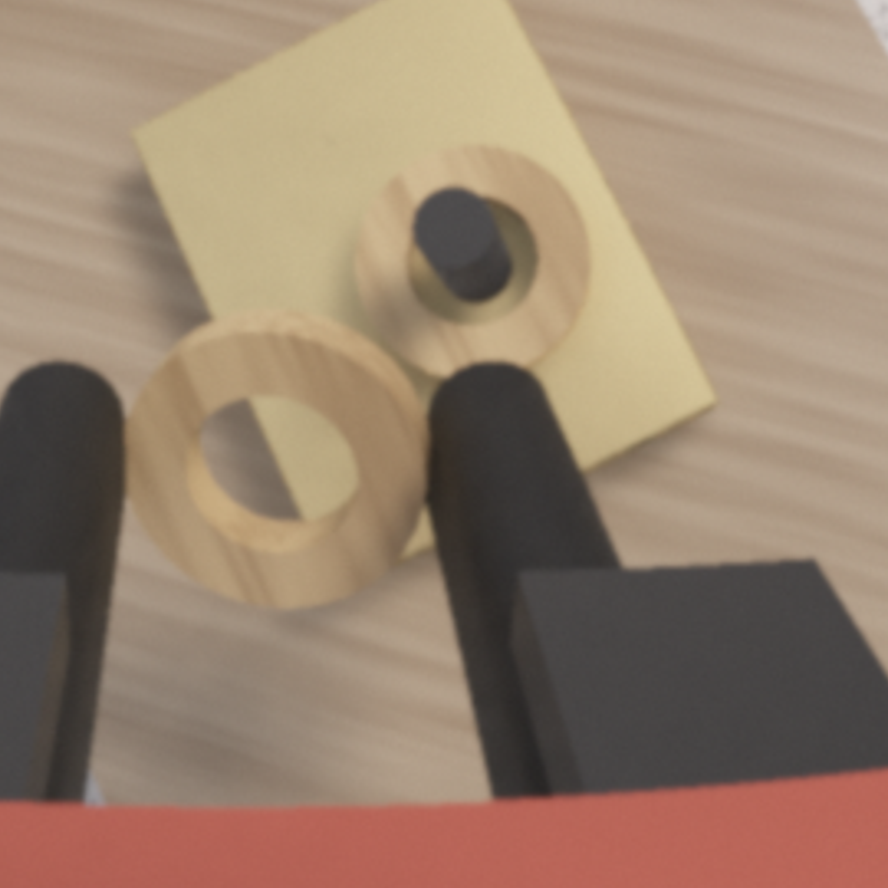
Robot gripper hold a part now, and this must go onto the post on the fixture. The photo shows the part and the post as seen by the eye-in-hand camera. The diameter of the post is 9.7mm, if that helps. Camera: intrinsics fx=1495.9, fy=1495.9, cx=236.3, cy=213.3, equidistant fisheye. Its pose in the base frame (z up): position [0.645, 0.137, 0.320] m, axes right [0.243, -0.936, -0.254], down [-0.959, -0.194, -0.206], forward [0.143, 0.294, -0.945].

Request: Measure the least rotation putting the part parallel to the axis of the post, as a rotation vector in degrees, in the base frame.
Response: [-8, 28, 0]
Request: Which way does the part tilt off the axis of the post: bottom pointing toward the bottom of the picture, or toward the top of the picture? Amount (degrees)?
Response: 29° up
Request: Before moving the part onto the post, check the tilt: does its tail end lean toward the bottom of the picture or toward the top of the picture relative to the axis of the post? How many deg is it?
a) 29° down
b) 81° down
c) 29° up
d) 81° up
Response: a
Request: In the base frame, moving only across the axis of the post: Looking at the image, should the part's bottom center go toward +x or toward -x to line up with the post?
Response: +x
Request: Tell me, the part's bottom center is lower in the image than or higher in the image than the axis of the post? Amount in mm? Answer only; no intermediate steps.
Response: 26 mm lower
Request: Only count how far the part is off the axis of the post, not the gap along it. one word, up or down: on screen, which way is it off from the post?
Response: down
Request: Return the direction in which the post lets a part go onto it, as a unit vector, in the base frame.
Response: [0.00, 0.00, -1.00]
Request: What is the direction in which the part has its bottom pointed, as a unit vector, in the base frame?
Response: [0.46, 0.13, -0.88]
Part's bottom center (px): (283, 447)
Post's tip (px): (452, 226)
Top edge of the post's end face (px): (451, 186)
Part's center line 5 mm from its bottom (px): (273, 469)
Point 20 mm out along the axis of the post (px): (430, 188)
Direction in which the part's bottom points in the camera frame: [0.21, -0.29, 0.93]
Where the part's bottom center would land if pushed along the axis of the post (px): (319, 456)
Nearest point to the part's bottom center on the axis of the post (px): (432, 191)
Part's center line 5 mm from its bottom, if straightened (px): (271, 445)
